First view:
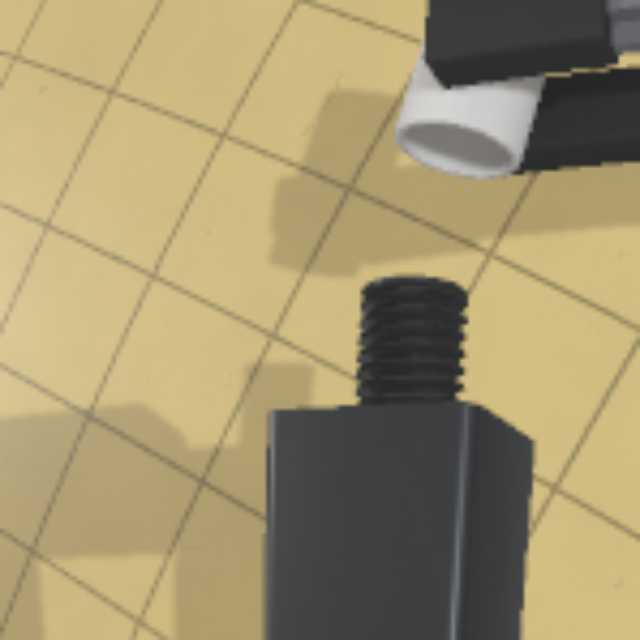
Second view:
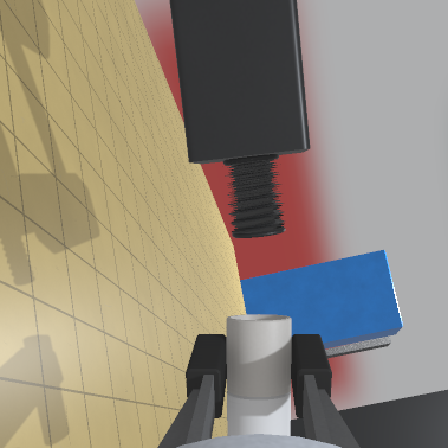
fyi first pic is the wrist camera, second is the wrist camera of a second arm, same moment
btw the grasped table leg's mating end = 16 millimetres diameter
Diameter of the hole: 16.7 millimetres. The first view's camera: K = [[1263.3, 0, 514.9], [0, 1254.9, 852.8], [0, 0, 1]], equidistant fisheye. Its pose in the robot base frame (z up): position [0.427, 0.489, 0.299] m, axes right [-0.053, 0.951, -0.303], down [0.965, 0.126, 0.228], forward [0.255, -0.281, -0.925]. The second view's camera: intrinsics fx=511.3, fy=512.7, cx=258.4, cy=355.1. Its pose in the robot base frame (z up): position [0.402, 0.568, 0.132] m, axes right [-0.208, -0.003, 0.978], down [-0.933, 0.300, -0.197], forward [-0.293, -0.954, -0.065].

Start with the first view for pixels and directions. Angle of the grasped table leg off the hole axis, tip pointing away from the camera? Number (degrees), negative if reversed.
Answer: -1
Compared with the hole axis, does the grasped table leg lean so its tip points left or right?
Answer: Left
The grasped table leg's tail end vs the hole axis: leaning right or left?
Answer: Right
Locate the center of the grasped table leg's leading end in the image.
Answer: [415, 290]
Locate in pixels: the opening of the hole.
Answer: [456, 150]
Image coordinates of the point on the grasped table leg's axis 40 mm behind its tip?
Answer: [400, 559]
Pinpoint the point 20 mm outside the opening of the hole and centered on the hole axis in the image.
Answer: [421, 267]
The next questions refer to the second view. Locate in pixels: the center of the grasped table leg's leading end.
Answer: [258, 234]
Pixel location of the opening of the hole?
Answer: [258, 317]
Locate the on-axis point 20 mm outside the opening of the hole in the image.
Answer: [258, 247]
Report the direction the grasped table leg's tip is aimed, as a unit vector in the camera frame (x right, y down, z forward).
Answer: [0.11, 0.94, 0.34]
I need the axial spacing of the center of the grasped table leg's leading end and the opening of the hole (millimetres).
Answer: 24 mm
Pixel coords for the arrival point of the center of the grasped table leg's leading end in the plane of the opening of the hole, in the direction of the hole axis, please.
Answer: [258, 317]
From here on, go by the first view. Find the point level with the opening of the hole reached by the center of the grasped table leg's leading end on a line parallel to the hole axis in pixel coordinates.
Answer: [456, 150]
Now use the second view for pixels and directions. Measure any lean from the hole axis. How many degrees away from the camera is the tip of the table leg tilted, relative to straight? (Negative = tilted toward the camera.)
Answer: 10°
